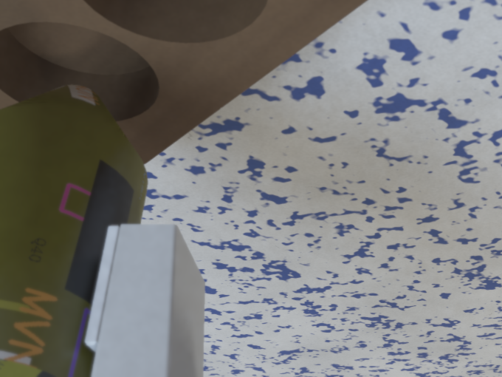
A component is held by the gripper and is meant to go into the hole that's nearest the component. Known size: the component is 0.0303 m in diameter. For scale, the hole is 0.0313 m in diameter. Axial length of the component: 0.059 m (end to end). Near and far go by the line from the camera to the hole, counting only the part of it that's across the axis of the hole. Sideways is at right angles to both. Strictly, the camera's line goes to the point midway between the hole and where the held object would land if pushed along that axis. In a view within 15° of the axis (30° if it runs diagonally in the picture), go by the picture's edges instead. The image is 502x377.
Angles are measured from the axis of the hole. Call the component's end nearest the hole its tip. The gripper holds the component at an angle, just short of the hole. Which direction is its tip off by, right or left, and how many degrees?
Right, 3 degrees

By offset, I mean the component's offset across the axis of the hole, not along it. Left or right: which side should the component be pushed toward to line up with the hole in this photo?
left

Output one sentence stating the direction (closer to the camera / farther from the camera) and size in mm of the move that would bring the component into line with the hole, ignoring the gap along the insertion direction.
Move it 0.8 mm closer to the camera.

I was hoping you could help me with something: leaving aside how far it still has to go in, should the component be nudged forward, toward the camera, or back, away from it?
forward

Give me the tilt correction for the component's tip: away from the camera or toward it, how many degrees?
Toward the camera, 15°

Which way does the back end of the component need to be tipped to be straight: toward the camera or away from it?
The back end needs to be tipped away from the camera.
